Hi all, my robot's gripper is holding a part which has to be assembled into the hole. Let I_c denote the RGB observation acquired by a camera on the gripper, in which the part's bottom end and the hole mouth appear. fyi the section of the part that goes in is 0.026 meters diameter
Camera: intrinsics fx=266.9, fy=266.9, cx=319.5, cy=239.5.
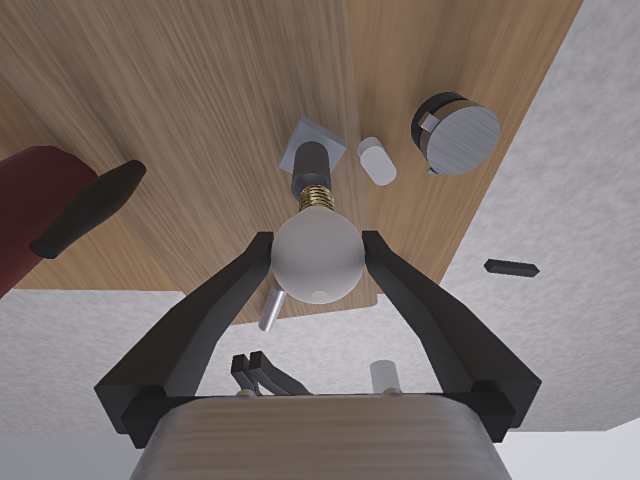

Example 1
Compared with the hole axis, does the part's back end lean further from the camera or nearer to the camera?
Further

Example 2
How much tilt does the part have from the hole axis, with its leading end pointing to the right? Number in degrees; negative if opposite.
-1
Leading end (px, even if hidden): (316, 198)
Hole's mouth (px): (311, 188)
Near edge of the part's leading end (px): (316, 185)
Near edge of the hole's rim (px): (311, 173)
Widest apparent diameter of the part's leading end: 31 px
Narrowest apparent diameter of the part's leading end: 26 px
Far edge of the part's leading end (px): (316, 210)
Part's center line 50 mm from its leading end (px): (317, 245)
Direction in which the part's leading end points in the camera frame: [-0.03, -0.70, 0.72]
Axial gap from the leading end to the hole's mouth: 14 mm
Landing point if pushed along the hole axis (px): (316, 189)
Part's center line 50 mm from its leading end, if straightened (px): (316, 241)
